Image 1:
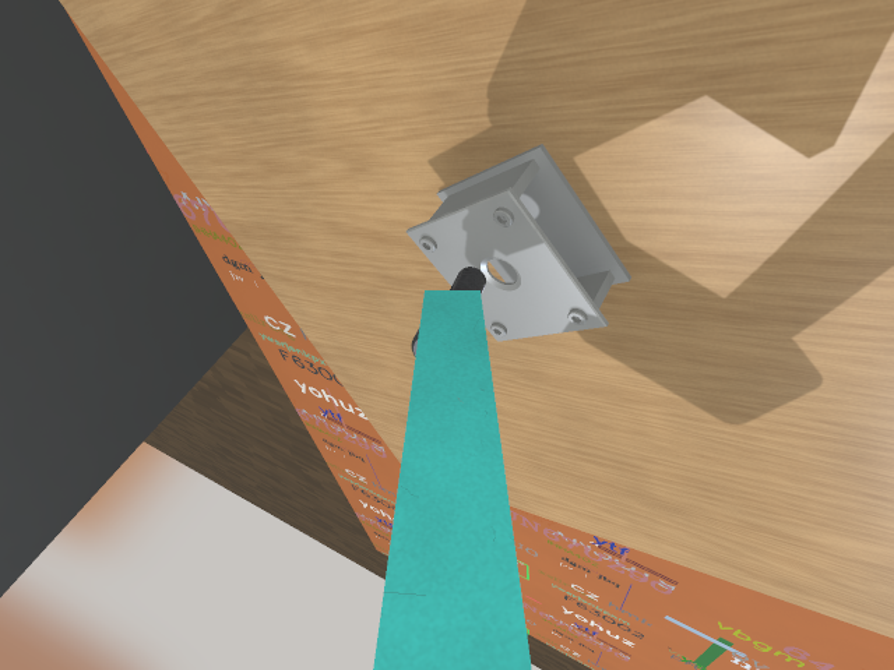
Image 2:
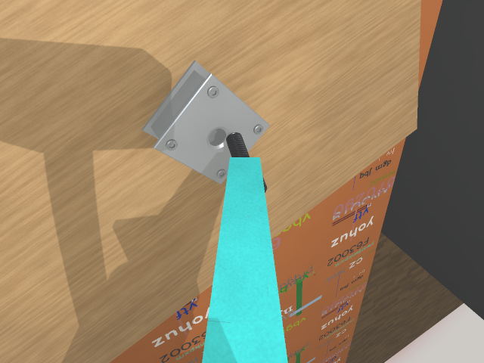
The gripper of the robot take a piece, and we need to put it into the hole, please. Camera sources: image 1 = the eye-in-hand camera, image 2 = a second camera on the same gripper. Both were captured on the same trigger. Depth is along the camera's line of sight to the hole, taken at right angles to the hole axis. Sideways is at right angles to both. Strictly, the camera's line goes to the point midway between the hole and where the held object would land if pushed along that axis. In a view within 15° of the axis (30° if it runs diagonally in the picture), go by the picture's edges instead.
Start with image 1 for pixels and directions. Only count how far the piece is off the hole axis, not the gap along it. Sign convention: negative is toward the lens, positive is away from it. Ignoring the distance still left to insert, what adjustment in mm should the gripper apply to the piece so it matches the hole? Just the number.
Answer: -2.7

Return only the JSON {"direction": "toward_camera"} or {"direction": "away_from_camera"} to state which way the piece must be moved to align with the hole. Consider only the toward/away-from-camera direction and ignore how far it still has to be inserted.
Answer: {"direction": "toward_camera"}

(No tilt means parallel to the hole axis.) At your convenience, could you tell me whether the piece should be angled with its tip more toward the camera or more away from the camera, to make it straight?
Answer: Toward

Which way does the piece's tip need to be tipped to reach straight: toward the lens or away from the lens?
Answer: Toward the lens, by 19.4°.

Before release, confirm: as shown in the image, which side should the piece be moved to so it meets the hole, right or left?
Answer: Right

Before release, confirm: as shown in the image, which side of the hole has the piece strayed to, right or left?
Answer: Left

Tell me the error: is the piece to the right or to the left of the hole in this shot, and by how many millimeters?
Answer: To the left, 5.5 millimeters

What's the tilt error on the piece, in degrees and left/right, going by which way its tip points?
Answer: 5.6° left
